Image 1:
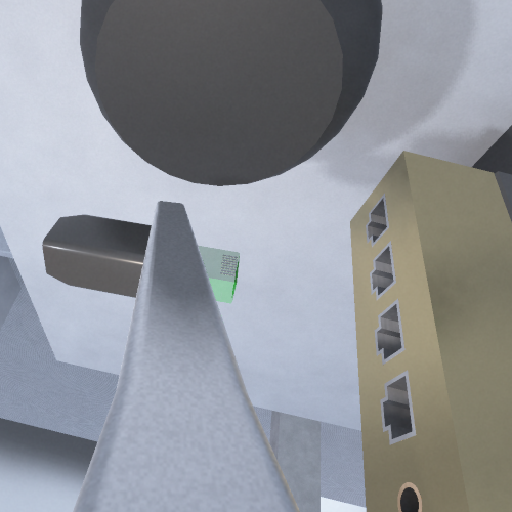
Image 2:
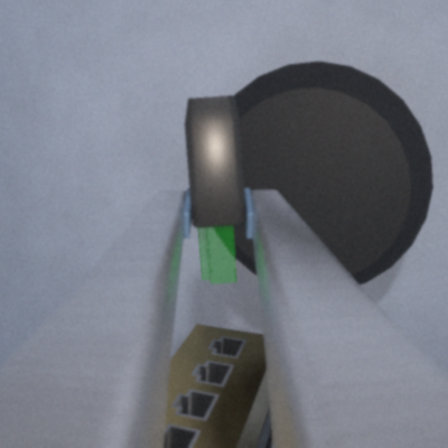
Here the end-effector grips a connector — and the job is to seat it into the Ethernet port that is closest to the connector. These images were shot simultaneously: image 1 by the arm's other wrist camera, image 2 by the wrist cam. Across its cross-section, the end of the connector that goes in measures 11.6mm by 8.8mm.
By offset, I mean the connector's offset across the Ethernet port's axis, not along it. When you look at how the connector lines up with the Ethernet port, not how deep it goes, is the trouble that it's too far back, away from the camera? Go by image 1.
No

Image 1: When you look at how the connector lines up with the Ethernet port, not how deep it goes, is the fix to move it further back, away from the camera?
Yes

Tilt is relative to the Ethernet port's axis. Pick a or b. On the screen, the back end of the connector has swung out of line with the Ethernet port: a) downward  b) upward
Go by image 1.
a

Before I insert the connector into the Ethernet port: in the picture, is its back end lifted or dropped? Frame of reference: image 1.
Dropped

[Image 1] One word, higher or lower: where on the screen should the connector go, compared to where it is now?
lower

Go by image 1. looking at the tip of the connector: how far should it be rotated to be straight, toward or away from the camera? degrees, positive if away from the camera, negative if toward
+5.4°
